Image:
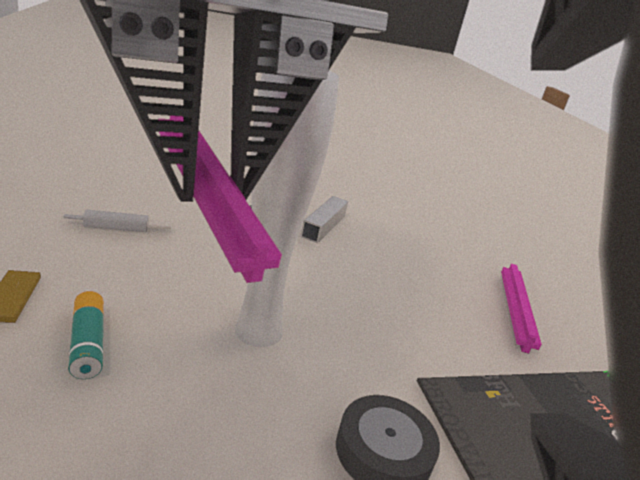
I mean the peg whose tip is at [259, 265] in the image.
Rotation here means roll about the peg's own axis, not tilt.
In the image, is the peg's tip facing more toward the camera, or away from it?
Toward
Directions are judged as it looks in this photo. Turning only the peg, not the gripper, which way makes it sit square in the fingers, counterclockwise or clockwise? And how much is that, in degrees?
0 degrees
